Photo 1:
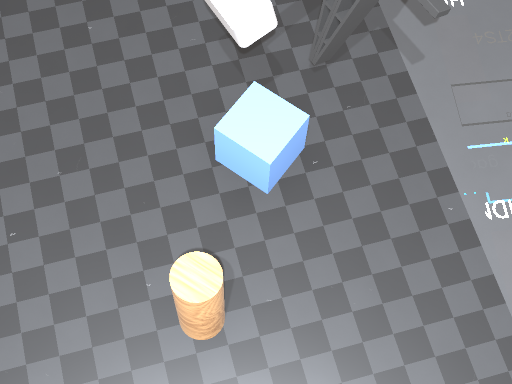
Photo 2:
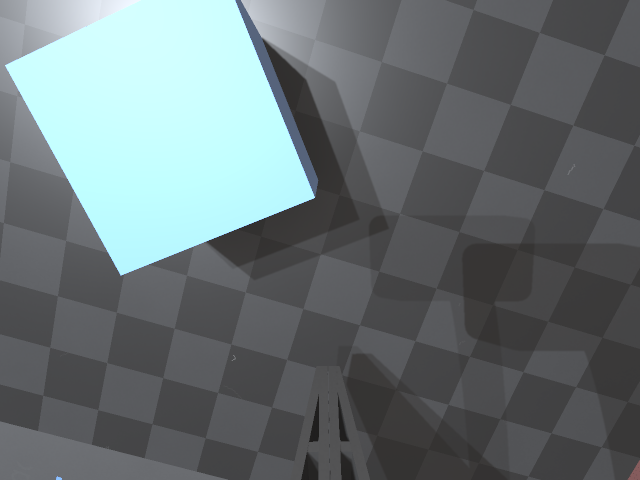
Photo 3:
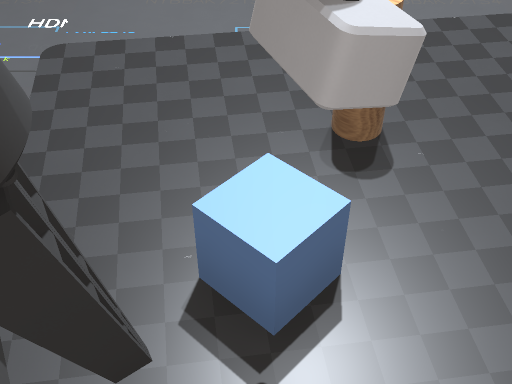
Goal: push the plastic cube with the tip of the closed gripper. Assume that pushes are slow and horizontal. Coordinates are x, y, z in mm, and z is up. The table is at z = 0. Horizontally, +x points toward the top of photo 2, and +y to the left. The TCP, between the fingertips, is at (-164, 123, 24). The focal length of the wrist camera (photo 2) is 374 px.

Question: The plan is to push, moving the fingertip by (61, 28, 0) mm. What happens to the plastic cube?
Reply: It slides along with almost no turn.

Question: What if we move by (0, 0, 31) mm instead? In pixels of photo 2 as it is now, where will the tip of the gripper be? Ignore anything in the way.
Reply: (329, 464)
